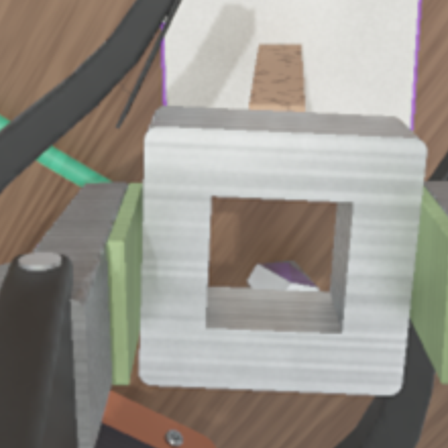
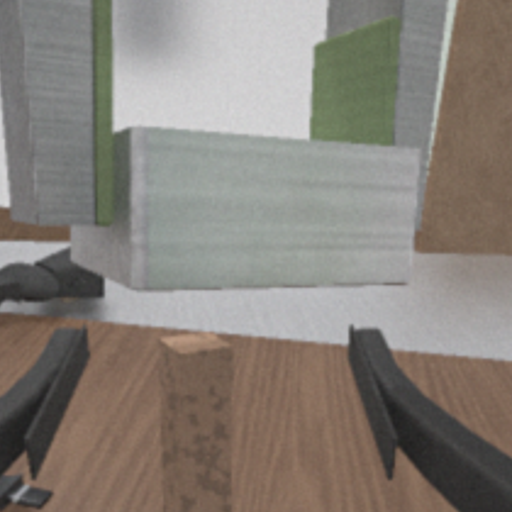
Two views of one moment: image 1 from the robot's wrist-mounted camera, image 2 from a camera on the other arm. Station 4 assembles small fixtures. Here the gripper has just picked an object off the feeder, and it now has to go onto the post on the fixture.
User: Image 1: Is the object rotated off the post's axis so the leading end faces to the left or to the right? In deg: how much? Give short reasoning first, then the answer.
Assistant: Leading end at [272, 230]
10 mm back along its center line: [275, 249]
If it were straight, that would be at [271, 254]
The difference has a component of 3.9 px to the right
At about 6.47 px/mm, that's 3.9 / 6.47 = 0.6 mm
Its back end leans asin(0.6 / 10) = 3° that way, so its leading end points to the left
=> 3° left

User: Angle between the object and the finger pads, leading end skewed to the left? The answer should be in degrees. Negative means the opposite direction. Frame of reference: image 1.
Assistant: 0

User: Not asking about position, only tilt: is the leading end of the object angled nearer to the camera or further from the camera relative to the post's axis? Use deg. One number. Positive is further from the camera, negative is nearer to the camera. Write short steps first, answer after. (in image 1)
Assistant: If it were straight, the object would be seen about 21° from end-on
It's seen about 17° from end-on
Its back end leans 21 - 17 = 4° nearer to the camera, so its leading end points further from the camera
=> 4

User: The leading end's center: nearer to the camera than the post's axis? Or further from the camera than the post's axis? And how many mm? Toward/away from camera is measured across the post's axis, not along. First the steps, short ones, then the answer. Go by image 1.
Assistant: Image 1: leading end at [272, 230], post at [276, 132]
Image 2: leading end at [225, 271], post at [195, 342]
Let g be the gap along the axis, d the offset away from image 1's camera, and s the offset to the right in image 1
s ≈ 0.1 mm
In image 1 it looks 16.1 mm out along the axis: 0.27 g + 0.96 d = 16.1
In image 2 it looks 10.7 mm out along the axis: 0.95 g - 0.28 d + 0.11 s = 10.7
Solving: g = 15.0 mm, d = 12.6 mm
=> 12.6 mm further

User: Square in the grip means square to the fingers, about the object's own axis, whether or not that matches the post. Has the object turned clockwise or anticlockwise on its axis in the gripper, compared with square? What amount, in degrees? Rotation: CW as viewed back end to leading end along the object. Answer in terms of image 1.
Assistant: 3° clockwise

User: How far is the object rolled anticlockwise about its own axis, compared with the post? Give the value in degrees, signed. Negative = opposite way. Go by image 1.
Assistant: -3

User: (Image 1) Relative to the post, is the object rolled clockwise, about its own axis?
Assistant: Yes
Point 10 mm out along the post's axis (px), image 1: [275, 148]
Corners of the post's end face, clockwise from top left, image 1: [248, 104], [305, 104], [304, 159], [248, 158]
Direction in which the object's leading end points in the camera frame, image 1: [0.00, -0.28, 0.96]
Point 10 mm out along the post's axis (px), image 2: [194, 286]
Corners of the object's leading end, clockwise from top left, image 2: [68, 261], [279, 260], [416, 284], [133, 292]
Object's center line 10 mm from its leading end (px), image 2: [227, 205]
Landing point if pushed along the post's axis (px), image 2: [225, 363]
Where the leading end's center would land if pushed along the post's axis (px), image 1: [273, 200]

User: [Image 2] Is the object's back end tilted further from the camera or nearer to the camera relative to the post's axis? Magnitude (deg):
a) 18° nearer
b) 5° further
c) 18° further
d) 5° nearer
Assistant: b

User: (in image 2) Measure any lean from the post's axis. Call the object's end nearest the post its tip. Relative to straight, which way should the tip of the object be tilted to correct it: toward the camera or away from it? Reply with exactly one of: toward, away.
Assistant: away
